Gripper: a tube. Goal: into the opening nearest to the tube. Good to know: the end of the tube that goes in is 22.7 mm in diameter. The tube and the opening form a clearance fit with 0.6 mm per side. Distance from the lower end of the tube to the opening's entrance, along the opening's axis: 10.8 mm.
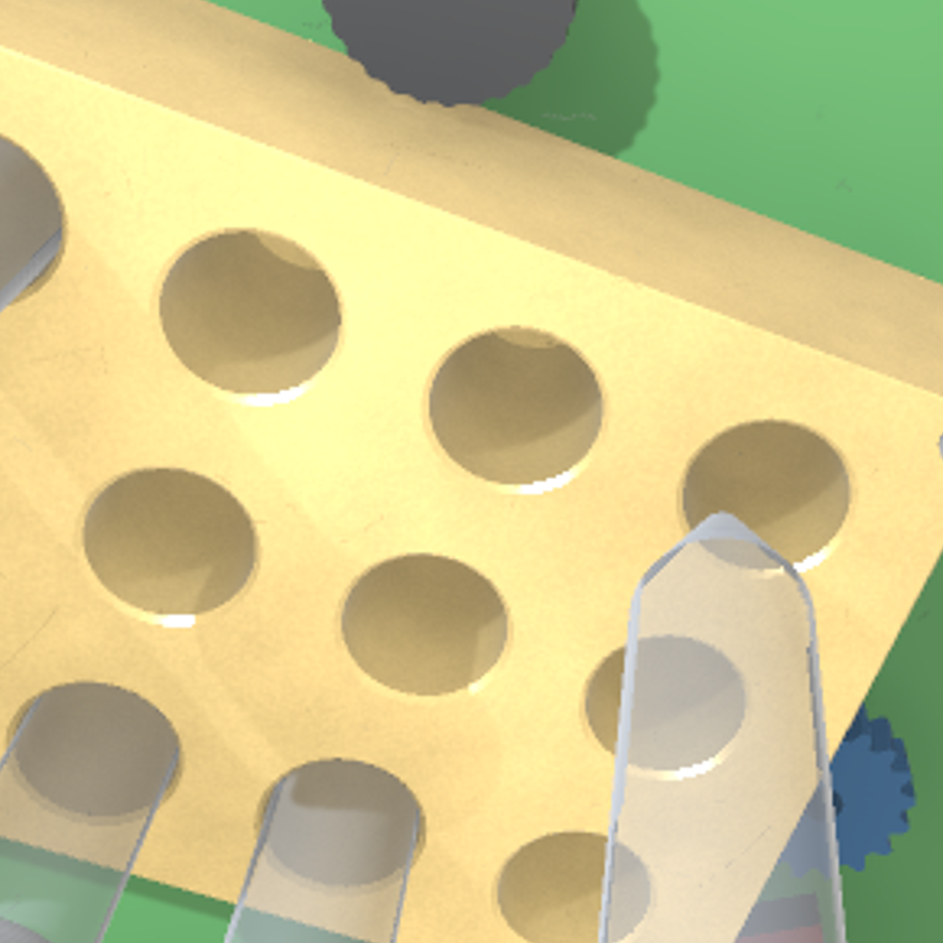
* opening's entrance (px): [767, 500]
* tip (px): [721, 531]
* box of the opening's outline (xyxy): [682, 424, 851, 573]
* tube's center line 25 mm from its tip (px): [721, 641]
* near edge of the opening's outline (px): [759, 425]
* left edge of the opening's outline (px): [683, 510]
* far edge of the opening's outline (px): [775, 572]
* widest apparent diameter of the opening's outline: 169 px
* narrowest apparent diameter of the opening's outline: 147 px
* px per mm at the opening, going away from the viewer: 6.2
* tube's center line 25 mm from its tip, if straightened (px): [731, 640]
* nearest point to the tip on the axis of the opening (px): [772, 540]
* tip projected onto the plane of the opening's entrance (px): [718, 491]

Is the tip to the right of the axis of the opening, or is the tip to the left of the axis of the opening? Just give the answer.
left

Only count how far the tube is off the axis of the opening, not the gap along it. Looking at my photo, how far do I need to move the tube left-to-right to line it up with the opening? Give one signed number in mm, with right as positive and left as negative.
+6.7 mm

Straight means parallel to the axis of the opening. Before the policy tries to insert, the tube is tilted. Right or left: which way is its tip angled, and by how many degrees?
Right, 3 degrees

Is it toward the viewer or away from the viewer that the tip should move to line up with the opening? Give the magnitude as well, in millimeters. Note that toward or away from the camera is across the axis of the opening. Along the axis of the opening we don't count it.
2.4 mm away

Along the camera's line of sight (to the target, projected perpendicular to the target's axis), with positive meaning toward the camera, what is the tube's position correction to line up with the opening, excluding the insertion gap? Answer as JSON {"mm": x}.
{"mm": -2.4}
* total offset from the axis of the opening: 7.1 mm
